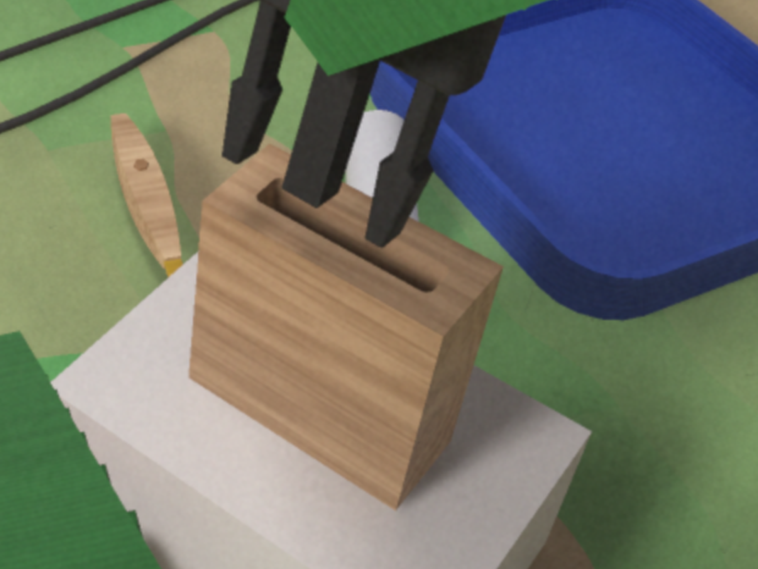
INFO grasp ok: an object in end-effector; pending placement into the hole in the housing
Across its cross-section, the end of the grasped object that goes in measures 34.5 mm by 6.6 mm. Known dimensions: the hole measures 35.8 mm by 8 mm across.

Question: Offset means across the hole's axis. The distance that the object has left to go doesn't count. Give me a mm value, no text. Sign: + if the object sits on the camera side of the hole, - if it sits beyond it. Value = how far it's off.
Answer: 10

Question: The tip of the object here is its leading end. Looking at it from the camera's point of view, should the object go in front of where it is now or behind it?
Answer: behind

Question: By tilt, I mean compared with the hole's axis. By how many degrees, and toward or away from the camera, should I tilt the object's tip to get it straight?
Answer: 9 degrees, away from the camera.

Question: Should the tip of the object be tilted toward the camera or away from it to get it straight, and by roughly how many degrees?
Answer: Away from the camera, 9°

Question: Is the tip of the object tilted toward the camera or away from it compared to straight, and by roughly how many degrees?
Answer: Toward the camera, 9°

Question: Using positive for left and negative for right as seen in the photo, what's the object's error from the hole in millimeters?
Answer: +8 mm

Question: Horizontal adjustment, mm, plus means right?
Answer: 8 mm

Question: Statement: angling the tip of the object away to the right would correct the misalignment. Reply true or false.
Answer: true
